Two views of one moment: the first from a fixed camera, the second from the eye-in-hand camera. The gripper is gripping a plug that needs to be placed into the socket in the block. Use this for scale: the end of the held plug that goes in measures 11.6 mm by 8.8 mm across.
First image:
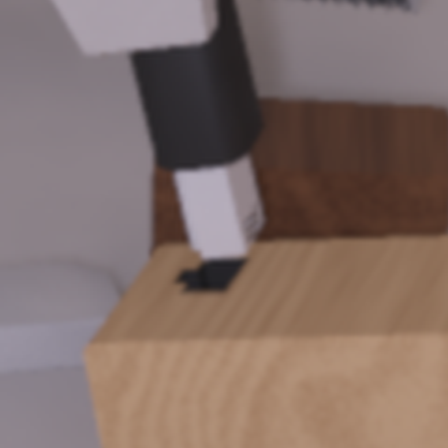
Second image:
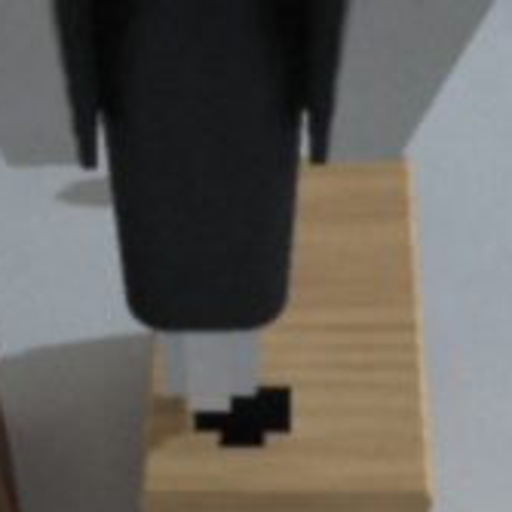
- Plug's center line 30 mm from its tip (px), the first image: (188, 52)
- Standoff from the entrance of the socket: 3.6 mm
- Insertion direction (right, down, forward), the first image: [0.14, 0.87, 0.48]
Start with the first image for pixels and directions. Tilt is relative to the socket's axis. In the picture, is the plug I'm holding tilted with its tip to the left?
No
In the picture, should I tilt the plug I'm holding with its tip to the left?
Yes
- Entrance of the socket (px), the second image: (242, 409)
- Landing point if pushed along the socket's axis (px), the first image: (237, 263)
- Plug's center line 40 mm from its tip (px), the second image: (201, 49)
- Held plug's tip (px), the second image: (208, 374)
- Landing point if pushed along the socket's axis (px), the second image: (209, 394)
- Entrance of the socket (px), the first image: (214, 275)
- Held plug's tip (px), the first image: (233, 240)
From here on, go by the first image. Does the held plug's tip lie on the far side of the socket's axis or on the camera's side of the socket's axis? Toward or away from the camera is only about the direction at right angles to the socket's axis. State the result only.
Far side
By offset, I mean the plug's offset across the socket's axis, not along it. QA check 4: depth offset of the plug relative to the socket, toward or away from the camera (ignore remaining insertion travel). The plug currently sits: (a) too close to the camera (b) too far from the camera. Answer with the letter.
b
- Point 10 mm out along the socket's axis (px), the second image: (241, 350)
